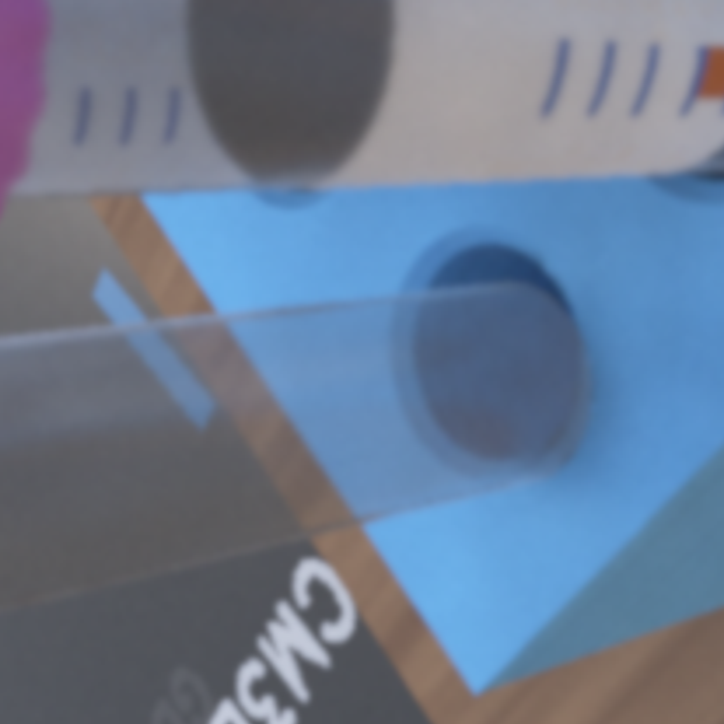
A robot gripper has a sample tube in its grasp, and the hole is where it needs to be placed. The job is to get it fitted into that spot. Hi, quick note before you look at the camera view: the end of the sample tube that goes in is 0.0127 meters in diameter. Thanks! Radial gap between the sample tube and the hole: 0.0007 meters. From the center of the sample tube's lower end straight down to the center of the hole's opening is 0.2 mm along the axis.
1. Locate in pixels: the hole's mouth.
(480, 355)
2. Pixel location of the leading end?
(521, 383)
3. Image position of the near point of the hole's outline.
(565, 341)
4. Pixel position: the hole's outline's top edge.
(465, 245)
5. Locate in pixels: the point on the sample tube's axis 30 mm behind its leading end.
(156, 447)
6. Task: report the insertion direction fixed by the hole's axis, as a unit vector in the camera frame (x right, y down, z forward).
[0.71, -0.24, 0.66]
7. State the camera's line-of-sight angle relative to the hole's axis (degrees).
41°
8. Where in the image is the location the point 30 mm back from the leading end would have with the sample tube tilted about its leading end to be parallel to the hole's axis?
(154, 446)
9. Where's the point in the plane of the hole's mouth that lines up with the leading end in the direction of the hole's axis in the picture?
(523, 382)
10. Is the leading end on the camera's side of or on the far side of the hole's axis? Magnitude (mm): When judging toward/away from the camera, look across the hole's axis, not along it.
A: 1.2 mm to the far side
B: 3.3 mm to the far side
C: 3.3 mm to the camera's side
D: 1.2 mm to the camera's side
C
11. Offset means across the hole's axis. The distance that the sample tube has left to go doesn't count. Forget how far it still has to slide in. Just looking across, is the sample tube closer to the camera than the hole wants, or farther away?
closer
